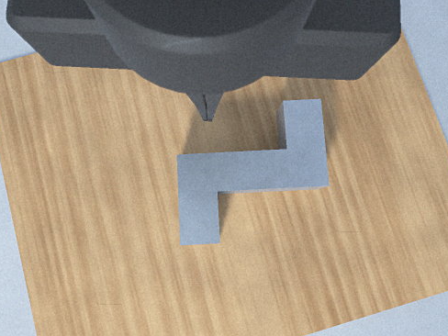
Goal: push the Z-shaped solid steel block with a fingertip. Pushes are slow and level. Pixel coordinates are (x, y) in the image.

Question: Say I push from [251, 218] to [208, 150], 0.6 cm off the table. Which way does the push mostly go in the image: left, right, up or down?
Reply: up

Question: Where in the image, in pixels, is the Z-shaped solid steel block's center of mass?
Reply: [250, 172]

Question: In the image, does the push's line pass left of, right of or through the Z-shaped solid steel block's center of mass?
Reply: Left of it

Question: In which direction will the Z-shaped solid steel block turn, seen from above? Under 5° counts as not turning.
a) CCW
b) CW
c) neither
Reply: b
